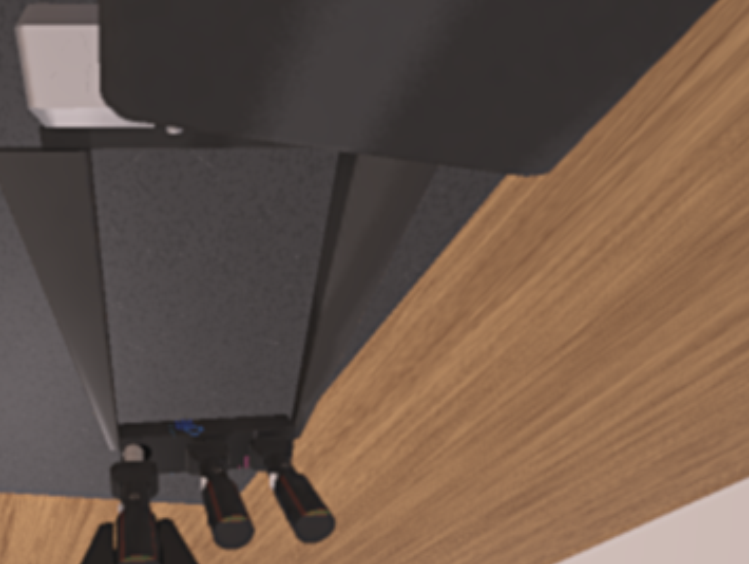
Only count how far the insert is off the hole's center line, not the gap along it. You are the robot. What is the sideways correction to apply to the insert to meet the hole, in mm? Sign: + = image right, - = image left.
+4.5 mm

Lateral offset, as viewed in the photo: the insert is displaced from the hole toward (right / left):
Left

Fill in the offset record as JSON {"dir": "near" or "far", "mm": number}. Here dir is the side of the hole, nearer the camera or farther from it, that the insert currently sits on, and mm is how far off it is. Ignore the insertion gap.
{"dir": "near", "mm": 2.9}

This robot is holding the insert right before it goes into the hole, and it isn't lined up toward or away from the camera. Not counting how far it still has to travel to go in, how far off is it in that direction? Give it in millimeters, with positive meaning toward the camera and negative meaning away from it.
+2.9 mm

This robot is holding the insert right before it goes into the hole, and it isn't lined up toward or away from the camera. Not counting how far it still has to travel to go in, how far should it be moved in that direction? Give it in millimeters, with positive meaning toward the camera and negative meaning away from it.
-2.9 mm
